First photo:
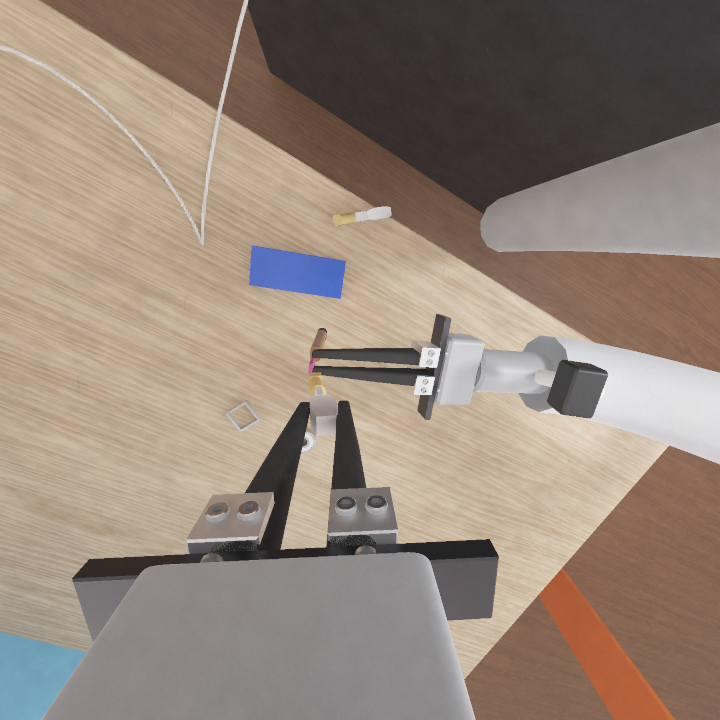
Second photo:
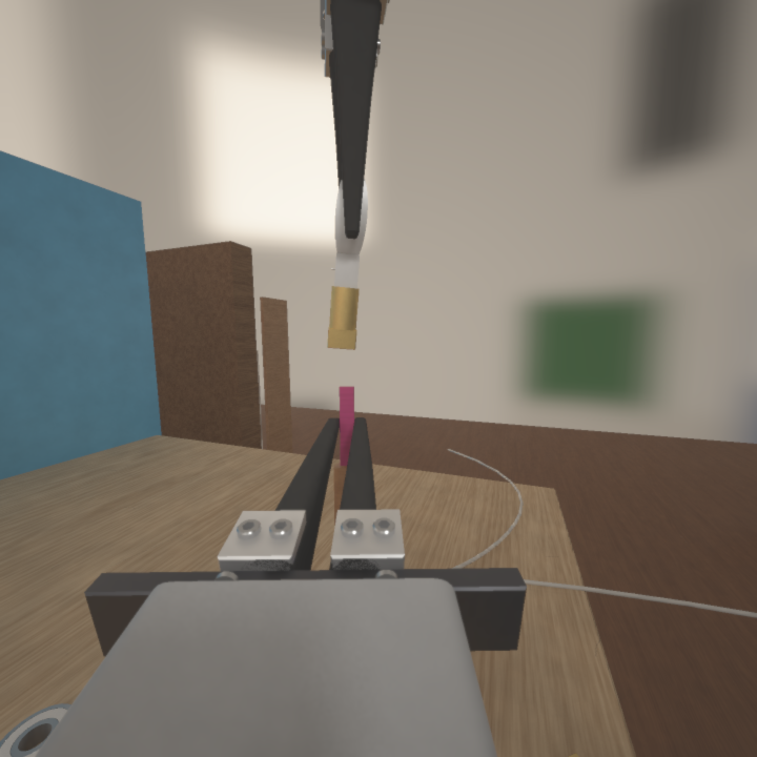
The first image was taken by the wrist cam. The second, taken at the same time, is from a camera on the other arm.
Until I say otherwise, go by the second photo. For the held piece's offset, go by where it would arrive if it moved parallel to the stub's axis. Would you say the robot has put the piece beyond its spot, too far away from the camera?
No
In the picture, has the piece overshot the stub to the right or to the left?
It has overshot to the left.
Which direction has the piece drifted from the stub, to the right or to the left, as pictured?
It has drifted to the left.
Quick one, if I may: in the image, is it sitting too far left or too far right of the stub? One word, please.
left
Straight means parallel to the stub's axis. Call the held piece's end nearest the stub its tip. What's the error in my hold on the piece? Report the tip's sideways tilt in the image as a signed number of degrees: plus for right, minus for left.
-5°
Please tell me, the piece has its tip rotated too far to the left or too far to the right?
Too far to the left.
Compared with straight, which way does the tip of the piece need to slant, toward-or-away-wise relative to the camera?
Toward the camera
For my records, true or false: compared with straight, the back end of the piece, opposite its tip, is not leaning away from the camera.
True
